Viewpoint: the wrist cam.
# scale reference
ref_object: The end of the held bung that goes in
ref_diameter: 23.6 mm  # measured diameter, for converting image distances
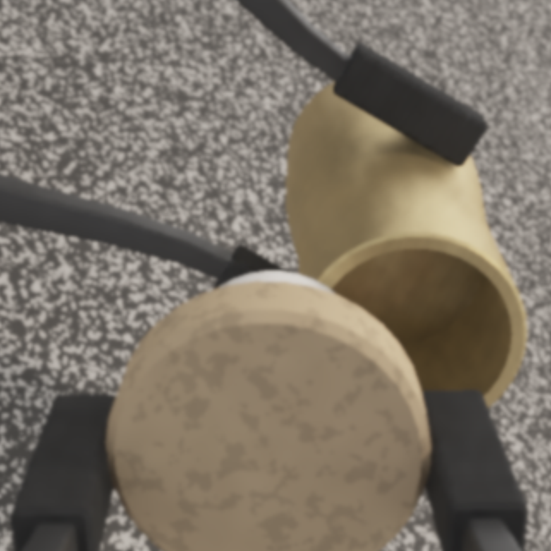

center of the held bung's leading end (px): (273, 354)
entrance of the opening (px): (412, 340)
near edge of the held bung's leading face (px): (265, 271)
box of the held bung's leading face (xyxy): [184, 271, 363, 431]
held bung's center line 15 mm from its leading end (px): (270, 418)
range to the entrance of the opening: 12.6 cm
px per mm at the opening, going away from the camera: 7.4
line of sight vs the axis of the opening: 27 degrees
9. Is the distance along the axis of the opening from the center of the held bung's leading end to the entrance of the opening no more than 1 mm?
yes
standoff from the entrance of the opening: 0 mm
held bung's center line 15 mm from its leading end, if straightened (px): (270, 418)
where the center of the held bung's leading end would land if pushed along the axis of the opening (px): (273, 353)
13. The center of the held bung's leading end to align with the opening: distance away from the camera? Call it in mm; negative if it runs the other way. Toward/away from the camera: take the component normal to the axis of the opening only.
-1
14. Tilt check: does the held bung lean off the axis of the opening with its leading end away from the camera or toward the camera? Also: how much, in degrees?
0 degrees
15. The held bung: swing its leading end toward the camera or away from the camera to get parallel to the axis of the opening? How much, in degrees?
0 degrees
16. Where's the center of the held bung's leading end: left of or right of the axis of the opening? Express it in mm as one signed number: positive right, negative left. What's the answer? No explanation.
-17
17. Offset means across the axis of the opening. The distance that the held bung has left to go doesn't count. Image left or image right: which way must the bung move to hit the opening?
Image right
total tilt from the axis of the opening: 0 degrees
